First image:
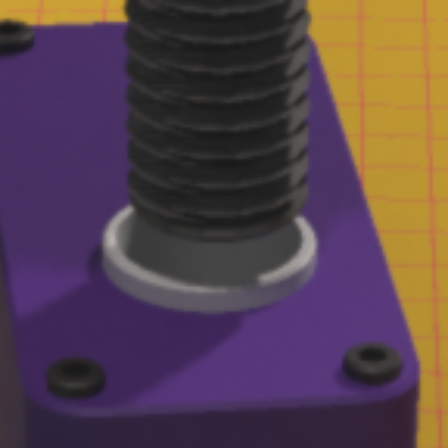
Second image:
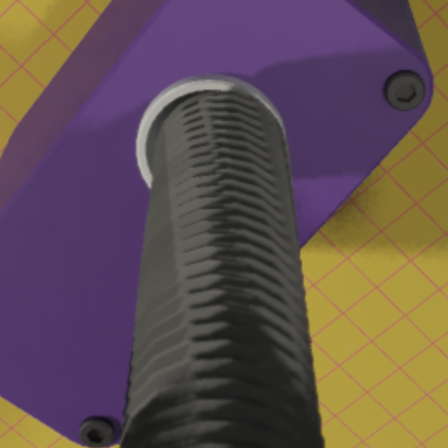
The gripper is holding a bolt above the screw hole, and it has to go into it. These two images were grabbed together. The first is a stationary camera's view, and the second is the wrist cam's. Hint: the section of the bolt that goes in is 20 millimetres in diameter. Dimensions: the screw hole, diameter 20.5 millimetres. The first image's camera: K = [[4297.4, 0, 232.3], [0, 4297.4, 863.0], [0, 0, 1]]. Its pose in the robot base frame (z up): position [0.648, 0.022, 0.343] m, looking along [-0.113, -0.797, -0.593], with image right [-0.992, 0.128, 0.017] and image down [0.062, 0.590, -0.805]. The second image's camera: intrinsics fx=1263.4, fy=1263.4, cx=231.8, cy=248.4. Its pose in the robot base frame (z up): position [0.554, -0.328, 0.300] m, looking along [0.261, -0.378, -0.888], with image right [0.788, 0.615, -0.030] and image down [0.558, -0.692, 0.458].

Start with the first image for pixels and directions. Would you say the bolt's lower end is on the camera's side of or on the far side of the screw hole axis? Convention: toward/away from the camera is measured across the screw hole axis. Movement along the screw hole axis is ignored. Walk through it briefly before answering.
The first image: tip at (217, 200), screw hole at (209, 237)
The second image: tip at (222, 149), screw hole at (211, 152)
Let g be the gap along the axis, d the offset away from the first image's camera, and s the offset to the right in the first image
s ≈ 0.9 mm
In the first image it looks 4.0 mm out along the axis: 0.88 g + 0.47 d = 4.0
In the second image it looks 1.5 mm across the axis (right is positive): -0.63 d - 0.78 s = 1.5
Solving: g = 6.4 mm, d = -3.5 mm
Final answer: Camera's side
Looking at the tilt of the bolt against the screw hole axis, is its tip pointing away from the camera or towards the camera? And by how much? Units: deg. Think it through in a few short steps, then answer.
Tip at (217, 200)
10 mm back along its center line: (217, 117)
If it were straight, that would be at (219, 116)
The difference has a component of 1.5 px towards the camera
At about 4.26 px/mm, that's 1.5 / 4.26 = 0.4 mm
Its rear end leans asin(0.4 / 10) = 2° that way, so its tip points away from the camera
Final answer: Away, 2°
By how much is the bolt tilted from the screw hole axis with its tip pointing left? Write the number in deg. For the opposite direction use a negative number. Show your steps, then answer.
Tip at (217, 200)
10 mm back along its center line: (217, 117)
If it were straight, that would be at (219, 116)
The difference has a component of 1.5 px left
At about 9.4 px/mm, that's 1.5 / 9.4 = 0.2 mm
Its rear end leans asin(0.2 / 10) = 1° that way, so its tip points right
Final answer: -1
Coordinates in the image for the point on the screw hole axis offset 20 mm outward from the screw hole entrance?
(211, 69)
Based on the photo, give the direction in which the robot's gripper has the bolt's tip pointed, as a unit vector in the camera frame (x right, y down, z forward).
[0.00, 0.78, 0.62]
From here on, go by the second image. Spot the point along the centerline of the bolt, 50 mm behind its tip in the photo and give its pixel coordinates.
(221, 315)
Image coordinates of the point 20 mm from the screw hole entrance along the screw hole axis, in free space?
(205, 207)
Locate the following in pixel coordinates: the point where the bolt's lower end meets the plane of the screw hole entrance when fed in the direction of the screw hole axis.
(223, 133)
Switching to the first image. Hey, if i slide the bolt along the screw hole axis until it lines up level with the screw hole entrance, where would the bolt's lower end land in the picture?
(216, 252)
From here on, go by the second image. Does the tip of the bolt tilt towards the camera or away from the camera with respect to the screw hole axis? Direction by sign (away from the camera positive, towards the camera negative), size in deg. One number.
1
